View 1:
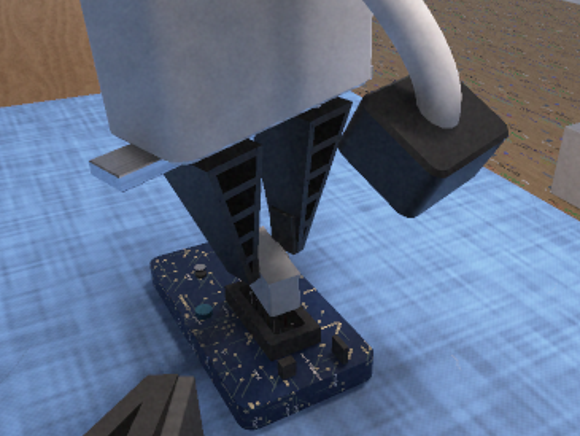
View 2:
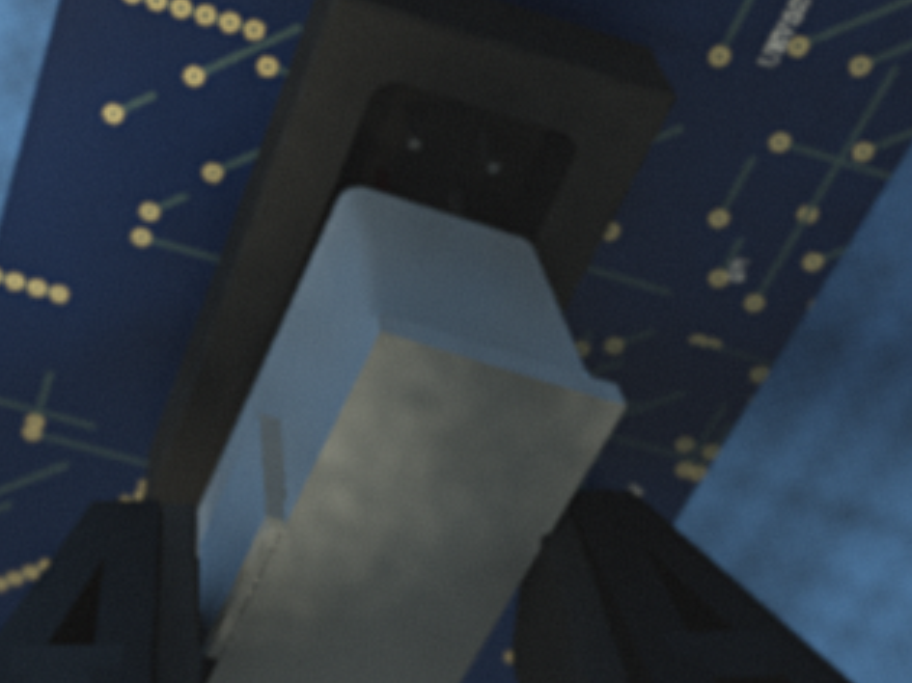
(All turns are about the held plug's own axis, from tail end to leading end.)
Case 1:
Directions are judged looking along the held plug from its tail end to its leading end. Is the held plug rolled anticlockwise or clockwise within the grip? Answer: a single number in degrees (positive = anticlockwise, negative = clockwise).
-21

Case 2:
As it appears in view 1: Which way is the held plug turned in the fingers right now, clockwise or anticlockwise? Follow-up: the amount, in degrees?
Clockwise, 21°

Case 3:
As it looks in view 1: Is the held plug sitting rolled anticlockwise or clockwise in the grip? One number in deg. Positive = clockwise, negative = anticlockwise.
+21
